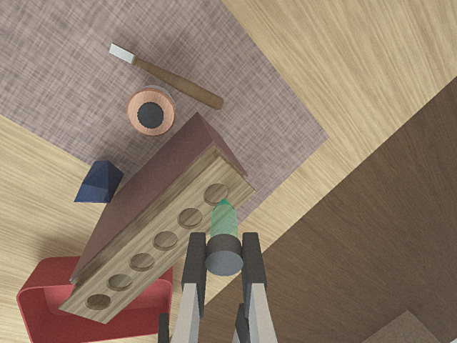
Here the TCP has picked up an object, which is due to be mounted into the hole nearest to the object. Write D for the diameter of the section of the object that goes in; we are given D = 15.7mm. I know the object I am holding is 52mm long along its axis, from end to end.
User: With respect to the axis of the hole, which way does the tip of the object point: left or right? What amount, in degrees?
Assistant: Right, 12.3°
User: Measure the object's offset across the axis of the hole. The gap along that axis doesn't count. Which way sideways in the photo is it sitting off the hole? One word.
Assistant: right
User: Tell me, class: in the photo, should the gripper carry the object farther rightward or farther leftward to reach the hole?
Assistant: It should carry it farther leftward.
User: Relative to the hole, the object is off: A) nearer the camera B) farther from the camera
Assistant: B
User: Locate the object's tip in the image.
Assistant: (224,200)
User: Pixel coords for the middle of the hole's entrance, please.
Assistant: (217,194)
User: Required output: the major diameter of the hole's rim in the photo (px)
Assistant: 24 px
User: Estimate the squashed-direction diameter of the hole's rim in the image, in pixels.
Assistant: 20 px
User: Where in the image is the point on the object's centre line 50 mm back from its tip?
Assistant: (224,260)
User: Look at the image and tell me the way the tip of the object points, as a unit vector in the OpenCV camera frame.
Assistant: [0.00, -0.48, 0.87]
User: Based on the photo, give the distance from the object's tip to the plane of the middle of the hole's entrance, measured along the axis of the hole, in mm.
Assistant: 2.9 mm
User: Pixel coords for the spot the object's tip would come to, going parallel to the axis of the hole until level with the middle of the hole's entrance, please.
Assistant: (223,198)
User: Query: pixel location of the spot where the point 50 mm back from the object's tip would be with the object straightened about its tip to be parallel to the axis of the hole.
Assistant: (244,255)
